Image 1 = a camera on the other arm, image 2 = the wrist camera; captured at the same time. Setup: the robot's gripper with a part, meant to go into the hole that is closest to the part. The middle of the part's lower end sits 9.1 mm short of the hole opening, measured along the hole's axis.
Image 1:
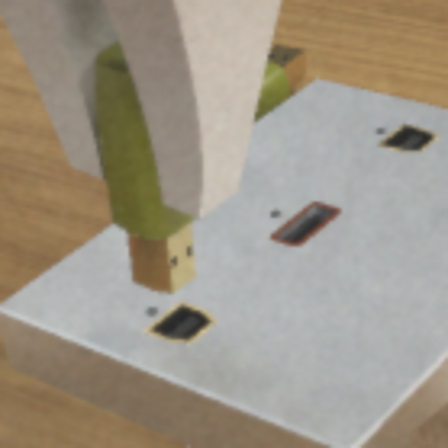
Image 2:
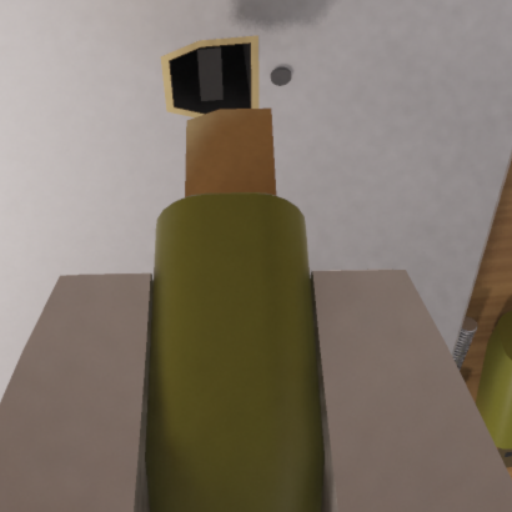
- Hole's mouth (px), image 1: (183, 324)
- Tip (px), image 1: (167, 278)
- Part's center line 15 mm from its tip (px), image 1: (158, 197)
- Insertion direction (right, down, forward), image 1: [0.10, 0.74, 0.66]
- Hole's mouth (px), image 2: (211, 80)
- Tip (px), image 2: (229, 140)
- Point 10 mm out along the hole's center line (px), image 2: (218, 155)
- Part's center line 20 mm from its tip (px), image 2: (232, 327)
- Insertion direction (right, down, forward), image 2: [-0.05, -0.79, 0.61]
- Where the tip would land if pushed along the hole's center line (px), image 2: (221, 73)
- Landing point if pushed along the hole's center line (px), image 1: (175, 325)
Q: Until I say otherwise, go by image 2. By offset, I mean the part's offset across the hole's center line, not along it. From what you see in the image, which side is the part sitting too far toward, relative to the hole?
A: The right
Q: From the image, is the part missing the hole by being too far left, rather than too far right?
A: No
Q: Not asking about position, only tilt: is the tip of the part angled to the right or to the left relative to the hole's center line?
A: Right
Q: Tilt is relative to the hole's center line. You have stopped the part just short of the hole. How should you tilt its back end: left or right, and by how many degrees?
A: Right, 4°
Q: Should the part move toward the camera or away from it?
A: away
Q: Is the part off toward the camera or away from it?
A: toward
